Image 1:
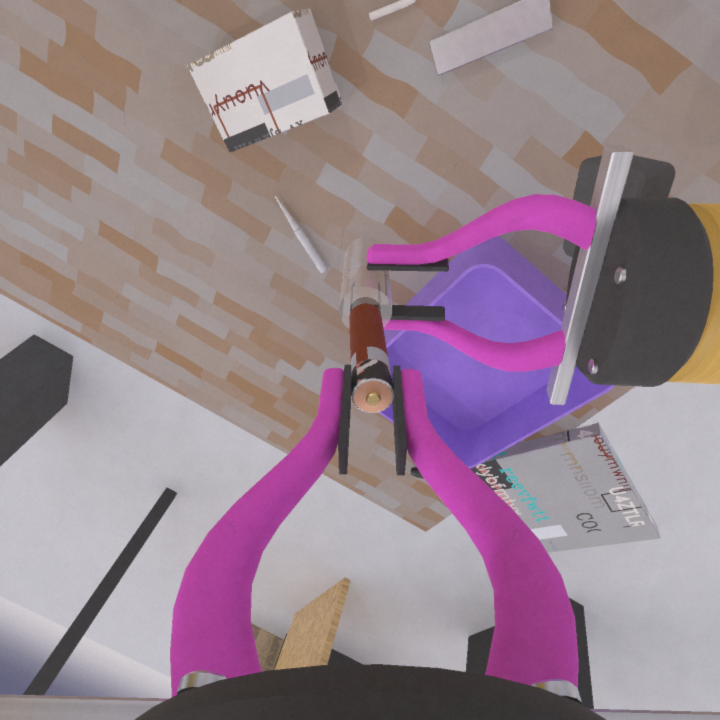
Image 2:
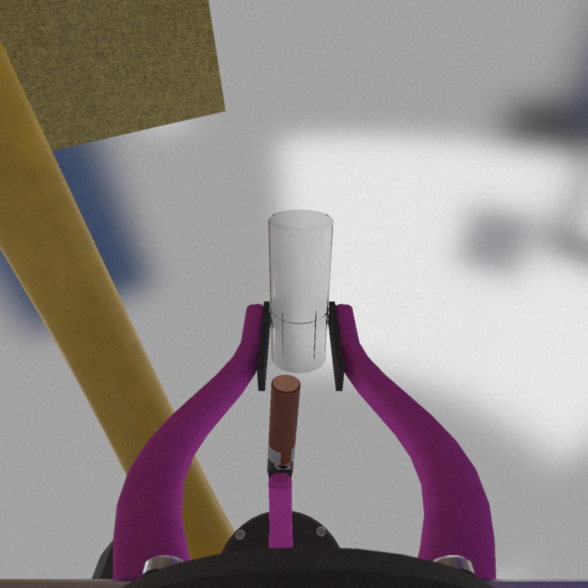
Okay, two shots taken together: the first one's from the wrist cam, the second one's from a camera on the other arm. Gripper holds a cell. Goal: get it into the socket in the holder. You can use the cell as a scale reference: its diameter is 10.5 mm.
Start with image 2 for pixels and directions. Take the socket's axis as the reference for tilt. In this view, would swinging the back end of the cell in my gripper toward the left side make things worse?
Yes
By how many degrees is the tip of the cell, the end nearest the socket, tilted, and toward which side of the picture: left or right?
3° to the right
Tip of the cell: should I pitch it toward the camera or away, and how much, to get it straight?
Toward, 3°
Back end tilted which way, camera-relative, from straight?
Toward the camera.
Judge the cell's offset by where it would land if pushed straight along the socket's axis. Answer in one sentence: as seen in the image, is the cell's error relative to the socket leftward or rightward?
Its error is leftward.
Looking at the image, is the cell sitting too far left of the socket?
Yes
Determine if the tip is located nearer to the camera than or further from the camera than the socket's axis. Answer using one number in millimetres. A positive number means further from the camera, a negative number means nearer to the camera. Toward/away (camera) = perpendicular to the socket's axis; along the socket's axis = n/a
0
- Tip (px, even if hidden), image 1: (365, 317)
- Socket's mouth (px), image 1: (365, 311)
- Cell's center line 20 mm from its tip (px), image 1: (368, 348)
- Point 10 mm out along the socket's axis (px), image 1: (365, 325)
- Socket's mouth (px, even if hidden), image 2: (298, 355)
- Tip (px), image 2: (286, 382)
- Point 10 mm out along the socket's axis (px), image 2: (298, 378)
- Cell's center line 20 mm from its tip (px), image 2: (283, 425)
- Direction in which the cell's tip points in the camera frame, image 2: [0.06, -0.90, -0.42]
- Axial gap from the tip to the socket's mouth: 12 mm
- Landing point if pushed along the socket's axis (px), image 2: (286, 355)
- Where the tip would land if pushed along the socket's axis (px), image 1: (365, 300)
